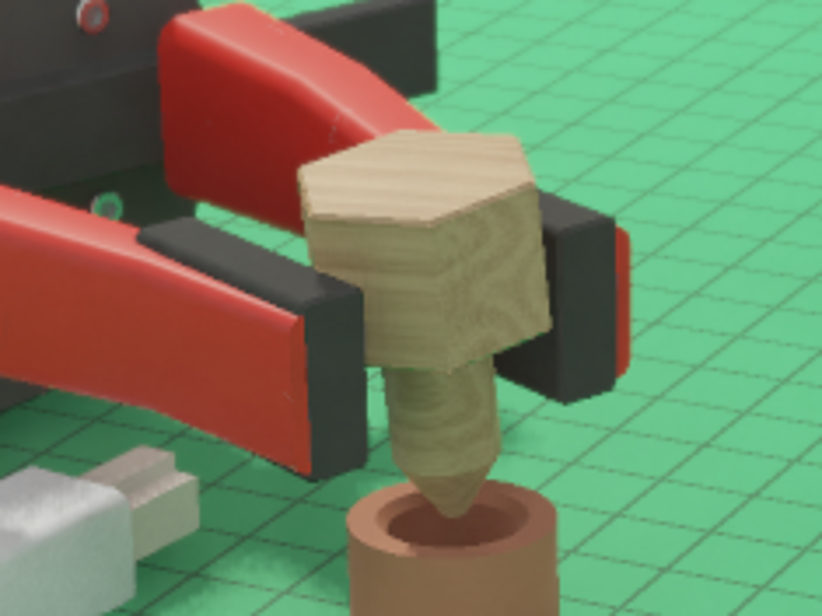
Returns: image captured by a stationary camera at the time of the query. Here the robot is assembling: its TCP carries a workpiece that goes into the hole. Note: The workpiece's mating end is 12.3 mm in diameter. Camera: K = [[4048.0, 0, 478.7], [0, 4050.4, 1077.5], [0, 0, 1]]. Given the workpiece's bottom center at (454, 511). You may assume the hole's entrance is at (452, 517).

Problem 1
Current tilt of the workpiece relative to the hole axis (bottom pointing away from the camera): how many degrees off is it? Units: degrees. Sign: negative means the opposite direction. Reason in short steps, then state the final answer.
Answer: Bottom at (454, 511)
30 mm back along its center line: (425, 259)
If it were straight, that would be at (447, 252)
The difference has a component of 5.7 px closer to the camera
At about 3.08 px/mm, that's 5.7 / 3.08 = 1.9 mm
Its back end leans asin(1.9 / 30) = 4° that way, so its bottom points farther from the camera
Final answer: 4
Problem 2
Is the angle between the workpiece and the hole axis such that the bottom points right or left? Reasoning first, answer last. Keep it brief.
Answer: Bottom at (454, 511)
30 mm back along its center line: (425, 259)
If it were straight, that would be at (447, 252)
The difference has a component of 22.8 px left
At about 9.29 px/mm, that's 22.8 / 9.29 = 2.5 mm
Its back end leans asin(2.5 / 30) = 5° that way, so its bottom points right
Final answer: Right
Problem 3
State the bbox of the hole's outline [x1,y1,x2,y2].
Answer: [386, 492, 518, 543]
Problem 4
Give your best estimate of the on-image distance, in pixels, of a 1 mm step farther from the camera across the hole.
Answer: 3.5
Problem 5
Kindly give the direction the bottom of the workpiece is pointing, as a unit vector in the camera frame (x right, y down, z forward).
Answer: [0.10, 0.82, 0.56]
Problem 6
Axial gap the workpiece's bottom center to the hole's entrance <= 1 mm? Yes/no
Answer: Yes
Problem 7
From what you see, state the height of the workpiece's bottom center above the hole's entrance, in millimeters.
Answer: 0.3 mm
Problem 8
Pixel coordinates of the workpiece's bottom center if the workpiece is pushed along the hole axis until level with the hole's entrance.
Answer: (454, 514)
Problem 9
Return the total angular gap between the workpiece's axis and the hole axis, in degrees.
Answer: 6 degrees
